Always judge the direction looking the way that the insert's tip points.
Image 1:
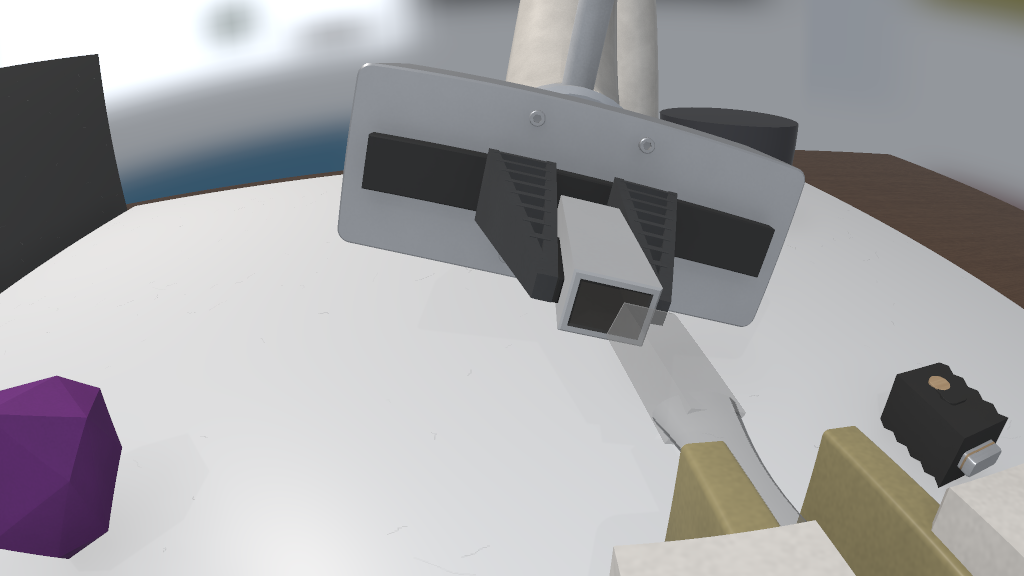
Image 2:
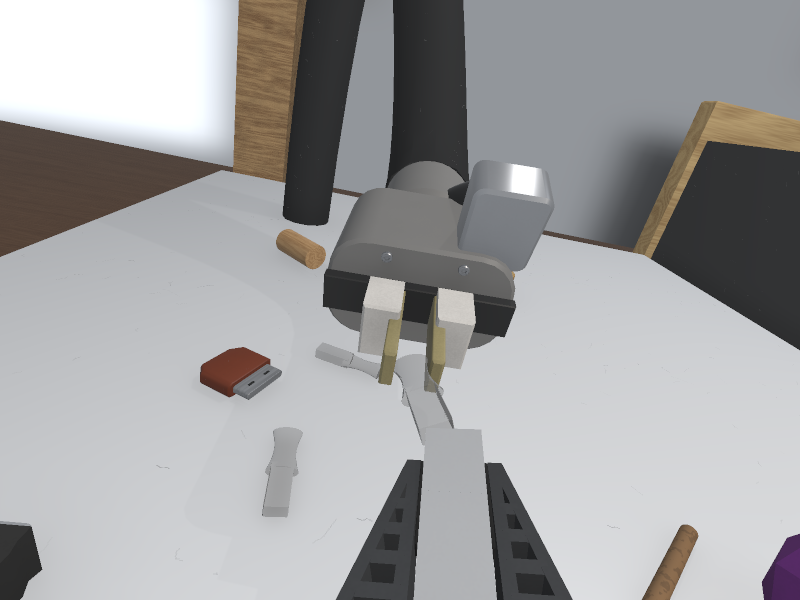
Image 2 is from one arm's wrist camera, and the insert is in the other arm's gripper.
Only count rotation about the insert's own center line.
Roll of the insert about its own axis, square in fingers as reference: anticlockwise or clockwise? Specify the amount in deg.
clockwise, 22°
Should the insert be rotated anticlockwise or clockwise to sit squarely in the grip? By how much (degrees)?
anticlockwise, 22°
